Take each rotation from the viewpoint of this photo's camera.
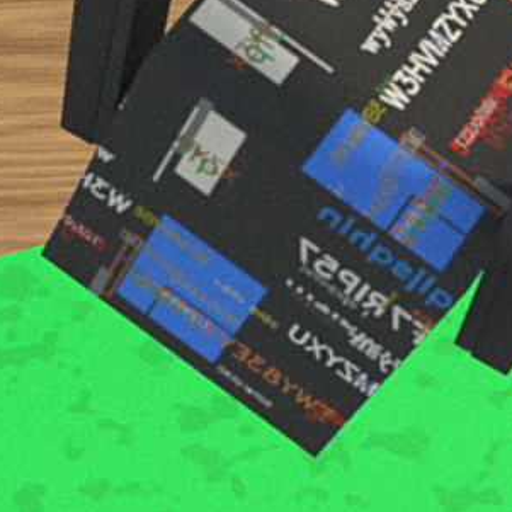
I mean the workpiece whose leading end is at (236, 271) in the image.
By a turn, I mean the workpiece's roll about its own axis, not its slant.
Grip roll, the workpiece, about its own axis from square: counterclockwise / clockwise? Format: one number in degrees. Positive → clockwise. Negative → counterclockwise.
14
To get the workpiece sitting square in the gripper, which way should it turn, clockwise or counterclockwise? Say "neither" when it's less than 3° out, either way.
Counterclockwise
